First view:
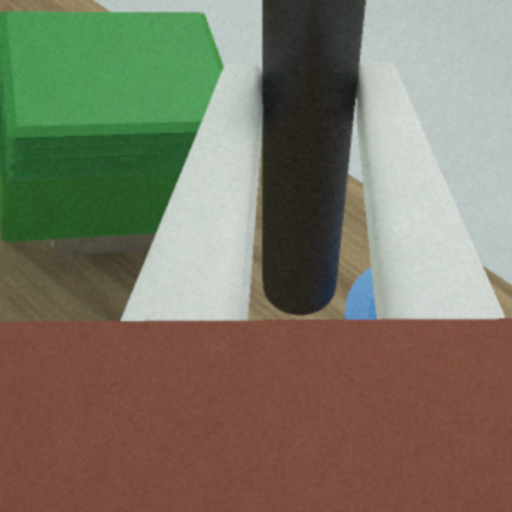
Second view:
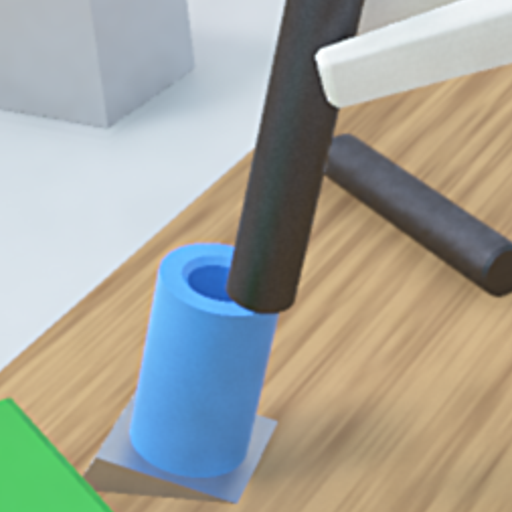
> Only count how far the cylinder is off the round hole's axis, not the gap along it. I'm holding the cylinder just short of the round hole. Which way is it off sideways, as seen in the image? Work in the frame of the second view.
Right.

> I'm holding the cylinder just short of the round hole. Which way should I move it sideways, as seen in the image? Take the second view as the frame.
Left.

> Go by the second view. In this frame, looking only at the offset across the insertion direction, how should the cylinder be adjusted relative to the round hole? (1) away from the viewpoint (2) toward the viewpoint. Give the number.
1
